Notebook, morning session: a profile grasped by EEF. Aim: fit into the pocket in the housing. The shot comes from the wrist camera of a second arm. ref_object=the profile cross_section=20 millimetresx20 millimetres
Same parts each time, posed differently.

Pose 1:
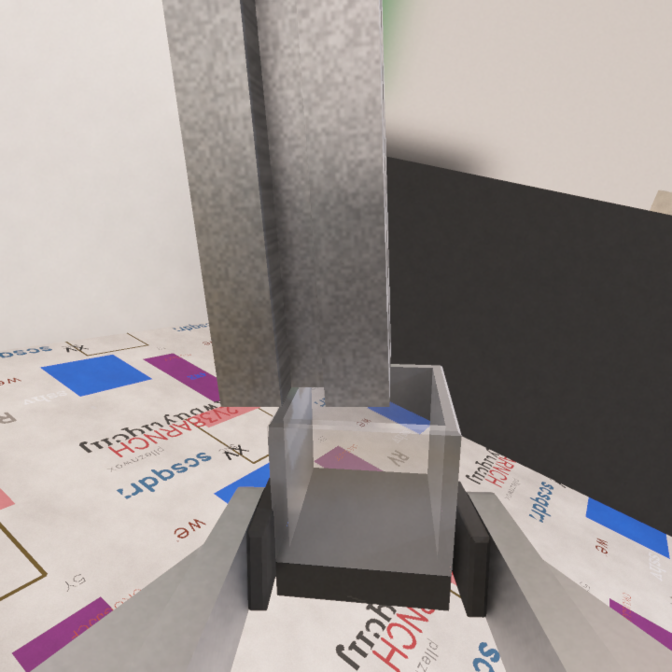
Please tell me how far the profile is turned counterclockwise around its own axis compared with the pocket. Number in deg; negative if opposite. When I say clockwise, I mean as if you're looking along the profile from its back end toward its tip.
0.0

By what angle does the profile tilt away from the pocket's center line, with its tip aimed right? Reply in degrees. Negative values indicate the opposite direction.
2.7

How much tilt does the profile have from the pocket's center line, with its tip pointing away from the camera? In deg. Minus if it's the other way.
0.8

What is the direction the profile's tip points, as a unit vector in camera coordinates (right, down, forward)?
[0.06, 0.95, 0.30]

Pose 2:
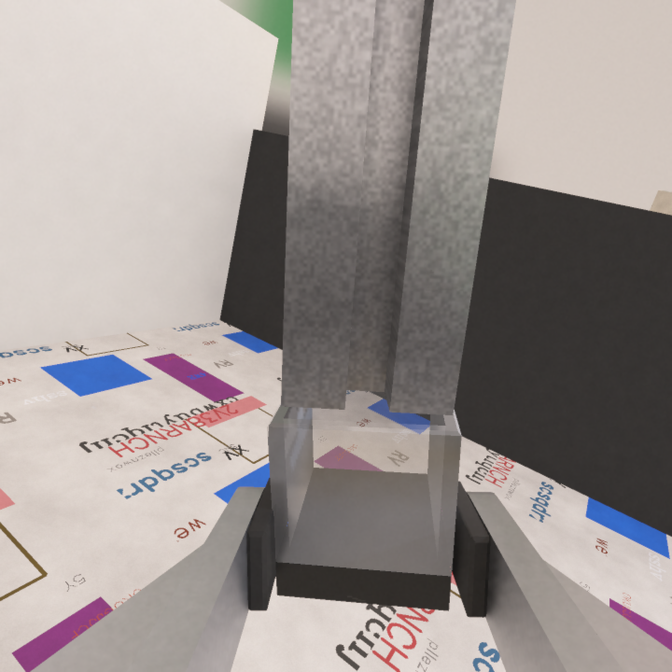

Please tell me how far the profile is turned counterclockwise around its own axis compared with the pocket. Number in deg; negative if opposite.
7.5

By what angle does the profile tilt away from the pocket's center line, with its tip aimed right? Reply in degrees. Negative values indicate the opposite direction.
-4.3

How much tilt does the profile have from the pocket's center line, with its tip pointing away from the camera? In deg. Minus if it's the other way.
0.5

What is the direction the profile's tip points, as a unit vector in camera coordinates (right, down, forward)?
[-0.06, 0.95, 0.30]
